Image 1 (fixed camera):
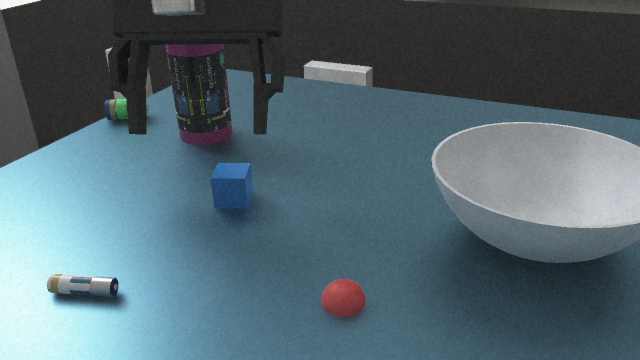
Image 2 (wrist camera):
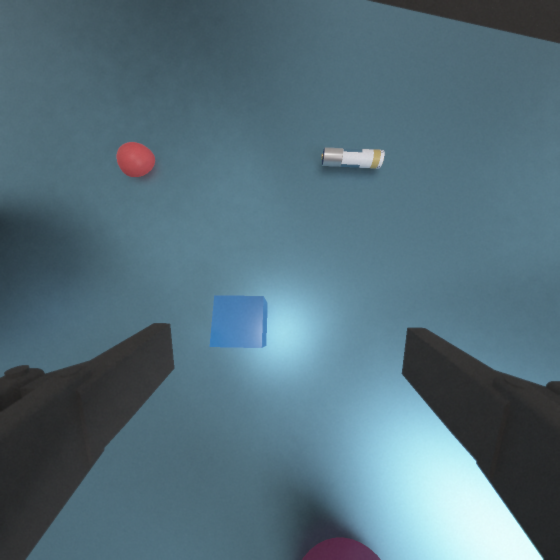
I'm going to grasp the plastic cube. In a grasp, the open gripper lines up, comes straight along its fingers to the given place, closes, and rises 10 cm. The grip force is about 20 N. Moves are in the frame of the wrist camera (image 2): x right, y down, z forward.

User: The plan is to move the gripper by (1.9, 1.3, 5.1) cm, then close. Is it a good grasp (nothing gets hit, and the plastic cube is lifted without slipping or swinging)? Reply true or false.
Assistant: false
